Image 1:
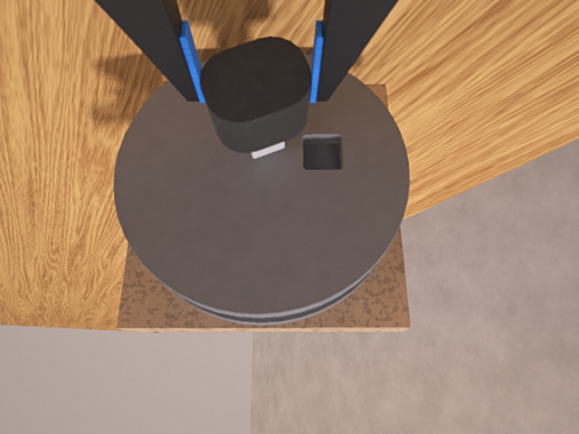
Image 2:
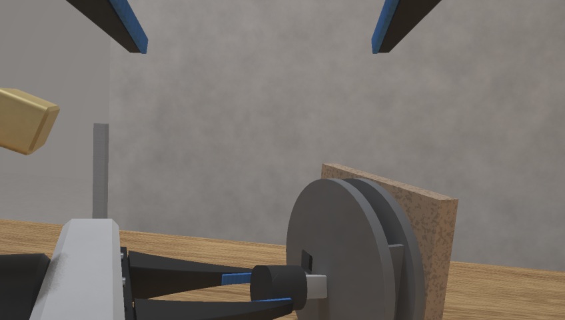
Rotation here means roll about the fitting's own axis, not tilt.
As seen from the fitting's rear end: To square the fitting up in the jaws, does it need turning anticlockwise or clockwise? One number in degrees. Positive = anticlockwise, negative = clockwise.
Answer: -21

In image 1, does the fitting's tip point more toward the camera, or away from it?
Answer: away

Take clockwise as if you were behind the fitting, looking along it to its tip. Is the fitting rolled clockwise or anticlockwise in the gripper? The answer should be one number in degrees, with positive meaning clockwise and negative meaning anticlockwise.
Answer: -21
